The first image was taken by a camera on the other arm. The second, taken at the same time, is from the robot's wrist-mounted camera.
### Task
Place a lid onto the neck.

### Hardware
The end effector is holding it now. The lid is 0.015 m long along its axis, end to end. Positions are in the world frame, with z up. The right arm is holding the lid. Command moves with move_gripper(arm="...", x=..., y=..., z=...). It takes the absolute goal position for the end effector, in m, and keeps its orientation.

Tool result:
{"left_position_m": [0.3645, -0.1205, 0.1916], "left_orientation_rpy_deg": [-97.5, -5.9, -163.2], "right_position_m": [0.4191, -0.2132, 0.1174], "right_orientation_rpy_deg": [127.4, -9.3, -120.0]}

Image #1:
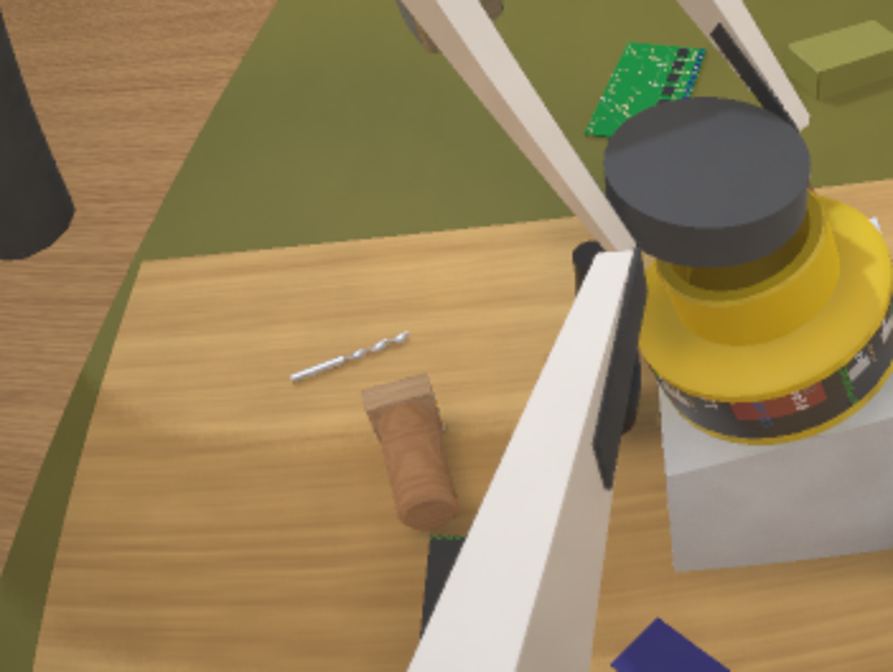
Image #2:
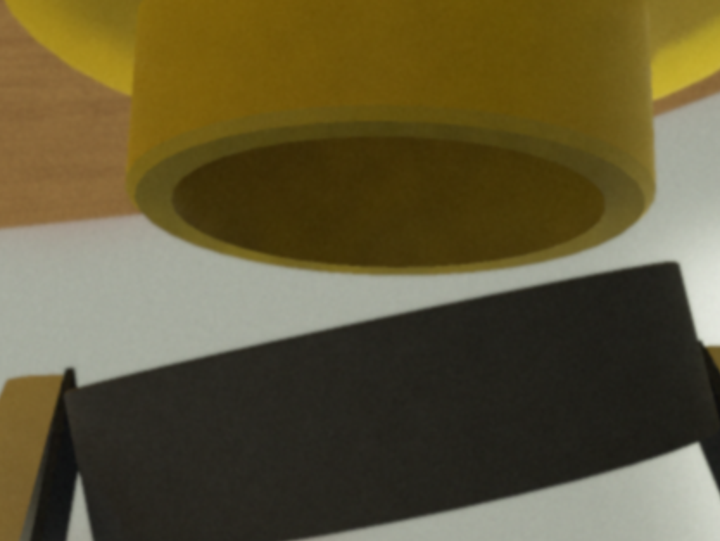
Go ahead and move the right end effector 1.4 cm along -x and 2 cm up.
move_gripper(arm="right", x=0.4051, y=-0.2132, z=0.1374)

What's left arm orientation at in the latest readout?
[-97.5, -5.9, -163.2]
